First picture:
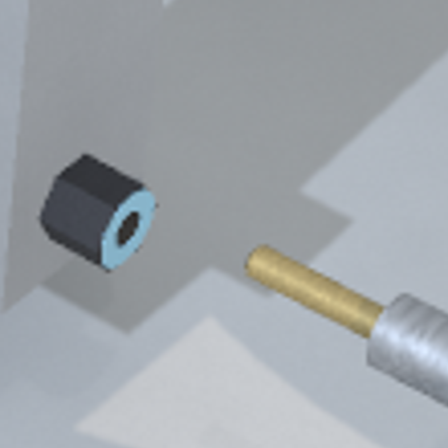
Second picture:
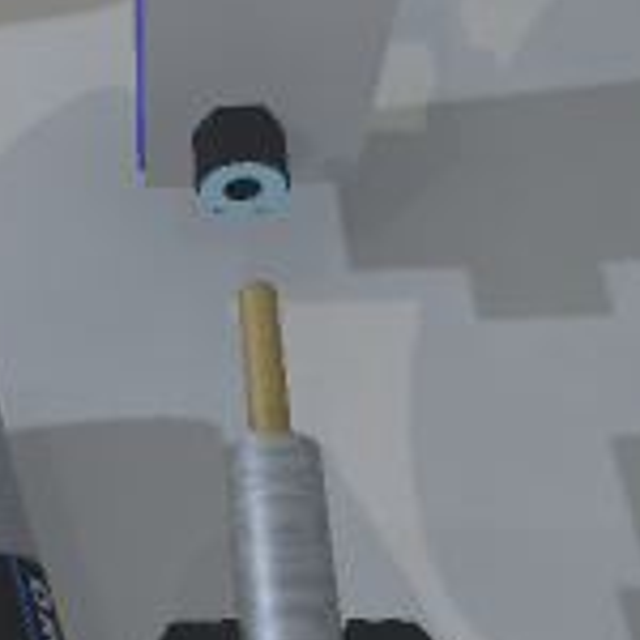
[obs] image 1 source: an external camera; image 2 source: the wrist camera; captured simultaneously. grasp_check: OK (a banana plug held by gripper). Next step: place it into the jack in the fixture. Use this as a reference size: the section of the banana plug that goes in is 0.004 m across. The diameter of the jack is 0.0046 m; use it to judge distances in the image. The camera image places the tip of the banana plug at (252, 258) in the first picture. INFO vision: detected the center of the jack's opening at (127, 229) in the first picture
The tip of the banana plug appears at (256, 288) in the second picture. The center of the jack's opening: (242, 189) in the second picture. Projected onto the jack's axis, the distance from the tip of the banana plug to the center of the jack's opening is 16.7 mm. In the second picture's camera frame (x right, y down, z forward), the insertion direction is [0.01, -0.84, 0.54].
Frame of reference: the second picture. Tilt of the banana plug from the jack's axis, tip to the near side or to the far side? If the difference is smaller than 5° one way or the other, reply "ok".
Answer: ok
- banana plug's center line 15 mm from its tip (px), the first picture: (366, 318)
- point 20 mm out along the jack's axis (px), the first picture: (273, 309)
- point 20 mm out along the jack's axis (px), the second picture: (256, 342)
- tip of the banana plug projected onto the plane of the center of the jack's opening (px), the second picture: (245, 159)
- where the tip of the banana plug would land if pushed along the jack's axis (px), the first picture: (130, 192)
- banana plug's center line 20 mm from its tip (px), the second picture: (274, 470)

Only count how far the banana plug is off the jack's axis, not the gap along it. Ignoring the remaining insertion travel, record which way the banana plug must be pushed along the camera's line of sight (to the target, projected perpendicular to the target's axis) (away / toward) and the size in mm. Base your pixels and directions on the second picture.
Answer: Away, 5 mm

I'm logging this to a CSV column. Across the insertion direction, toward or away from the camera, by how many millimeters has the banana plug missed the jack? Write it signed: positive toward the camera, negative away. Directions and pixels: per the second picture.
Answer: 5

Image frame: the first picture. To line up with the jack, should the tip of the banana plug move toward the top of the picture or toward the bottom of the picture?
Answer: down

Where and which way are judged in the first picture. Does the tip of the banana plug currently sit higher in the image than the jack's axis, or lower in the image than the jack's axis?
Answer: higher

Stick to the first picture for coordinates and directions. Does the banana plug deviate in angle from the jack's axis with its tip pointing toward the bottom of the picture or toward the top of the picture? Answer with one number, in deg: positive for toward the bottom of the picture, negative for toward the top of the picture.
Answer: 1
